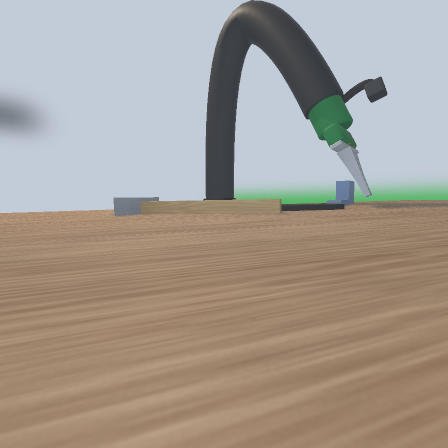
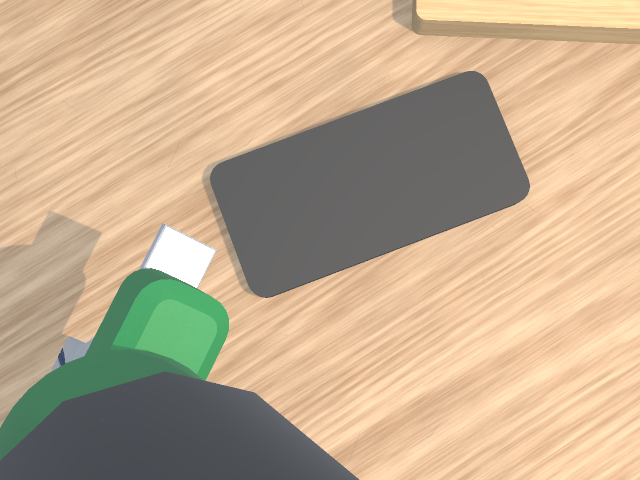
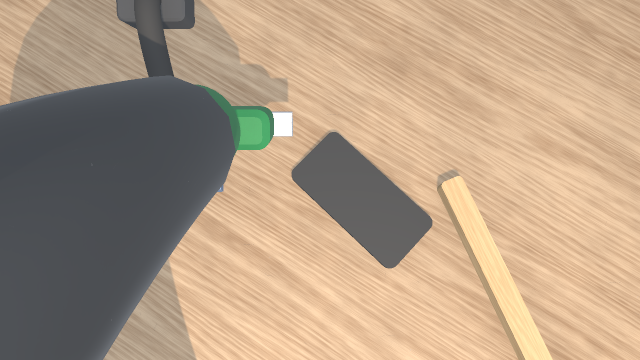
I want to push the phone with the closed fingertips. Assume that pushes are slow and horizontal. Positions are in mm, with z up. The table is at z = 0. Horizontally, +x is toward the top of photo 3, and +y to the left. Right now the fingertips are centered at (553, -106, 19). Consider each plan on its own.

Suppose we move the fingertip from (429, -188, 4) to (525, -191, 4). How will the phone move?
It slides, and turns clockwise by about 30° (seen from above).

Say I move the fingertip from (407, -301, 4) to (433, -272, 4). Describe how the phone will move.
It slides along with almost no turn.

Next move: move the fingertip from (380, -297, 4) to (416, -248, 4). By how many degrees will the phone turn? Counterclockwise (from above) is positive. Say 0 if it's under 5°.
-11

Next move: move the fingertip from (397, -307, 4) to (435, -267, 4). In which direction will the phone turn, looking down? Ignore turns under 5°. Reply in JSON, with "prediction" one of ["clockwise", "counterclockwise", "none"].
{"prediction": "none"}

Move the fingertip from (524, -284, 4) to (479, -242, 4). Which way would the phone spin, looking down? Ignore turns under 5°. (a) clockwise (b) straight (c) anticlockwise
b

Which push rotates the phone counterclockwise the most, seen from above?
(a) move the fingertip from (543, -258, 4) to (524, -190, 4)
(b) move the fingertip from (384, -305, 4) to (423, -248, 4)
(a)

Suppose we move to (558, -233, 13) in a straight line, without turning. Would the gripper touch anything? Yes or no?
No

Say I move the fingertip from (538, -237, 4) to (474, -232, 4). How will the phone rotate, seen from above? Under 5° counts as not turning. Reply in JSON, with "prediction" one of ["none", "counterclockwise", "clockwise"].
{"prediction": "counterclockwise"}

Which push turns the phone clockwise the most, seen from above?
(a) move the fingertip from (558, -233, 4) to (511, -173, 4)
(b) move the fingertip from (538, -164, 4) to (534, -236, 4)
(b)
